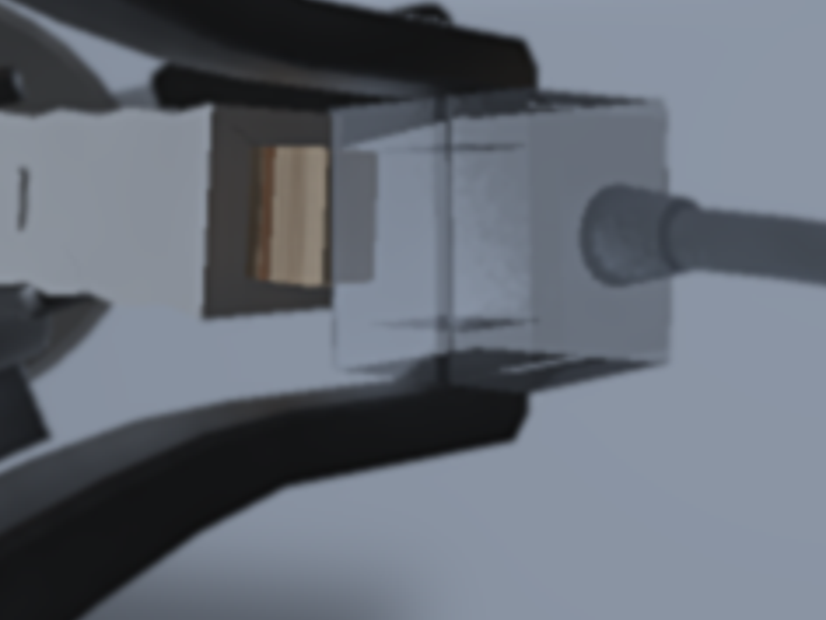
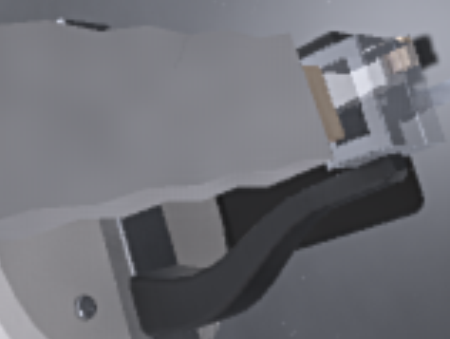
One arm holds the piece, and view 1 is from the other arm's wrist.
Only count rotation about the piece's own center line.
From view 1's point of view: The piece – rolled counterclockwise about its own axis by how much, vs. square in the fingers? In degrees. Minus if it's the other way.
-19
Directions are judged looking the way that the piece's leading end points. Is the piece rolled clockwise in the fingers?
No
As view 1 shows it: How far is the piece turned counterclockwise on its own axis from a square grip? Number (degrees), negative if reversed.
-19
